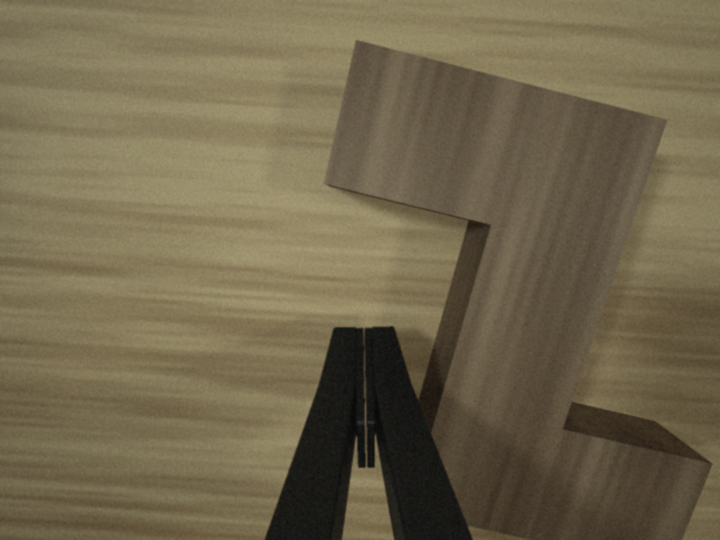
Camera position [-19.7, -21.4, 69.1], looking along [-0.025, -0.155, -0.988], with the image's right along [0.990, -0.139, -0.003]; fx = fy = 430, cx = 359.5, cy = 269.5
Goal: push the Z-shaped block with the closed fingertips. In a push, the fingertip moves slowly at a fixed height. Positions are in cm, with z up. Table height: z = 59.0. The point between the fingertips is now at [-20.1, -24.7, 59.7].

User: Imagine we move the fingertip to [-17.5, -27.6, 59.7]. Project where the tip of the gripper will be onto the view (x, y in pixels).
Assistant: [492, 449]

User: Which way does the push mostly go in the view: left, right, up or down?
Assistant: right

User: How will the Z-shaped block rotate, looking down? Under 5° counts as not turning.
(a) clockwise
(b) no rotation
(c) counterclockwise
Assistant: c

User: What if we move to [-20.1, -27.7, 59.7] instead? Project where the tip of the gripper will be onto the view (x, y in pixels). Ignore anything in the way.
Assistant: [381, 467]

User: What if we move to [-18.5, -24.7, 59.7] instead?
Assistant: [435, 339]

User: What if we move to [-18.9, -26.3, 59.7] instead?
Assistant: [425, 405]

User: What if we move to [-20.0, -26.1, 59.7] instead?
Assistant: [378, 404]

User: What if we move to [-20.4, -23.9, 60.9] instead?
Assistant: [348, 333]
